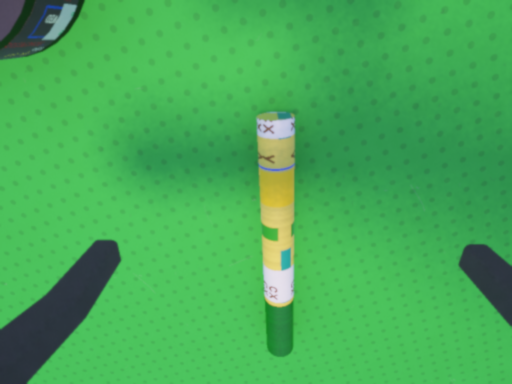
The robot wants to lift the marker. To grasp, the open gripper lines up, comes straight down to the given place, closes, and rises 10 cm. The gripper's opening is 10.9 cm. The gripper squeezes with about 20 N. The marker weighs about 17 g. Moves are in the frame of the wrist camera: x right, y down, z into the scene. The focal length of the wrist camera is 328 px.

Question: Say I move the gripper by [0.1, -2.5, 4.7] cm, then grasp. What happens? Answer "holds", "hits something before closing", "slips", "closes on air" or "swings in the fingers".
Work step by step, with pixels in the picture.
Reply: Open fingertips: [164, 179] and [400, 182]
Their height above the table: 0.8 cm
Way in: clear.
The fingers overlap it by 0.8 cm from their tips.
Width at the pads: 1.5 cm
Once gripped, the pads press on it head-on.
Weight: about 17 g
Center of mass: [278, 252], 4.0 cm horizontally from the middle of where it's gripped
The pads can hold that.
Answer: holds

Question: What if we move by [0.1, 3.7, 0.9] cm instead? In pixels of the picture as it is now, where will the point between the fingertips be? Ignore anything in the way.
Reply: [288, 356]

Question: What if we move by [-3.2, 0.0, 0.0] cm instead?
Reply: [189, 254]

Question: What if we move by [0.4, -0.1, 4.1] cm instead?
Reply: [288, 233]
